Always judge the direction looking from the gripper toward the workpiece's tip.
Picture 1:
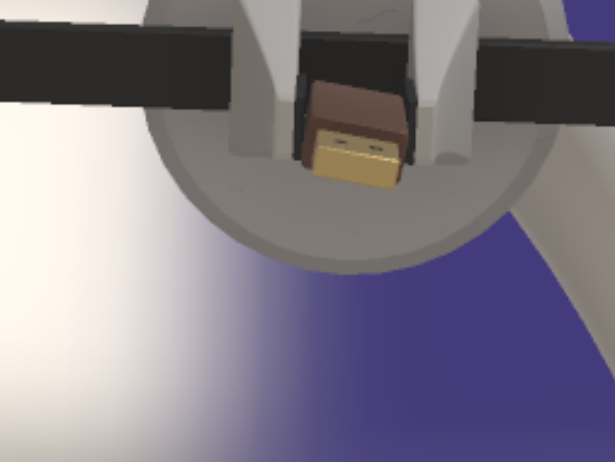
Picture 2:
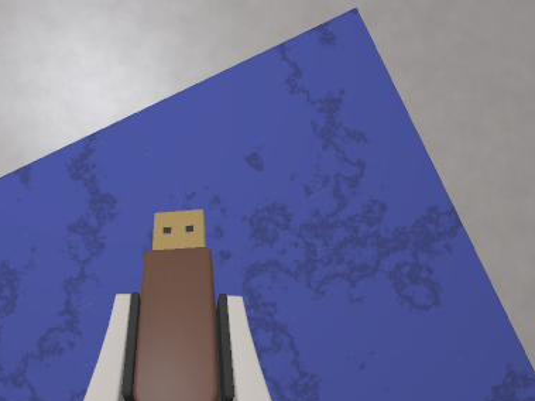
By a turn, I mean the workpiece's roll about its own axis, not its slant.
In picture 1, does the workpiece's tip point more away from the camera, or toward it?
toward
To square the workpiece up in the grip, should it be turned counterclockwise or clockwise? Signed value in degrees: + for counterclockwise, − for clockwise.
-8
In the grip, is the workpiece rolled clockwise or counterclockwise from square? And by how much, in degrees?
8° counterclockwise
